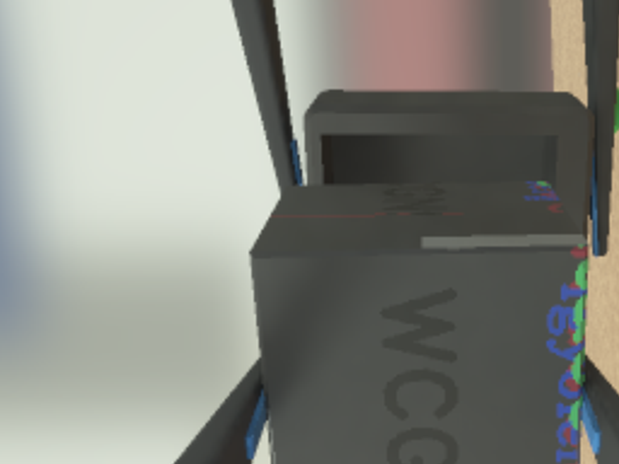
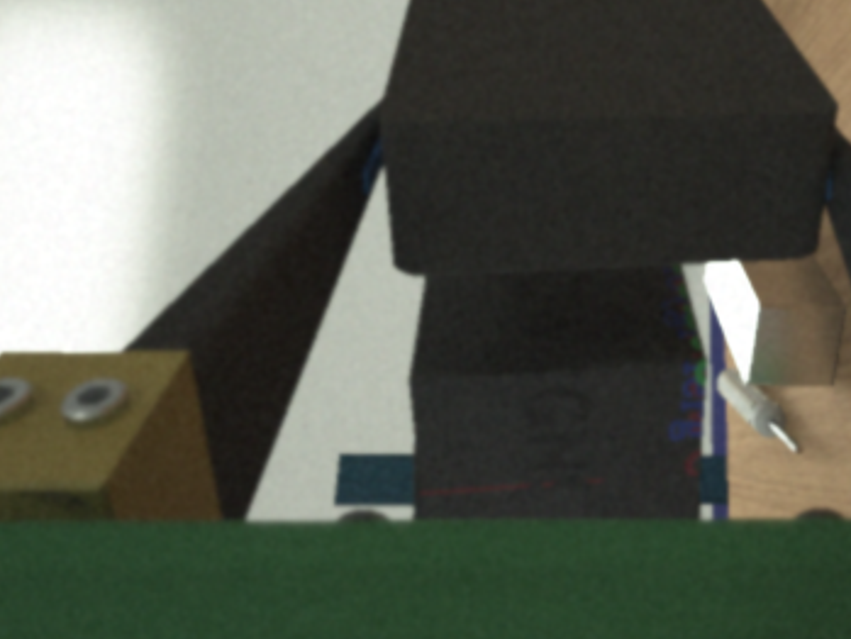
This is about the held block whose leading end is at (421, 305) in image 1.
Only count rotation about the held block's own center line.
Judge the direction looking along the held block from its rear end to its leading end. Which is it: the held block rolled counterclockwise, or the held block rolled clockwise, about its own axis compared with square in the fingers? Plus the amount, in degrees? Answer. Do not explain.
counterclockwise, 1°
